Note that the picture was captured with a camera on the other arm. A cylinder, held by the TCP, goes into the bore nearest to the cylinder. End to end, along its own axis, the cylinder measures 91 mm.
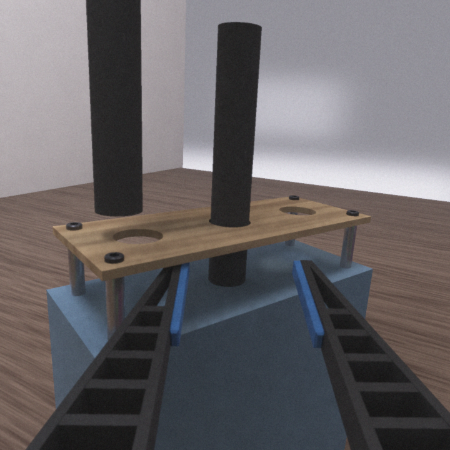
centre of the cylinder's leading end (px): (119, 210)
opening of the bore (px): (138, 236)
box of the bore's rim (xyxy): [112, 228, 163, 243]
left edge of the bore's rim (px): (112, 236)
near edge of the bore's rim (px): (139, 243)
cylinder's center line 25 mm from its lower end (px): (117, 129)
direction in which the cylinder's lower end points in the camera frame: [-0.05, 0.96, 0.27]
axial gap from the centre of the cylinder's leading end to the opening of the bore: 8.2 mm
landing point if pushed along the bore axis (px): (119, 235)
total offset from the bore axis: 5.9 mm
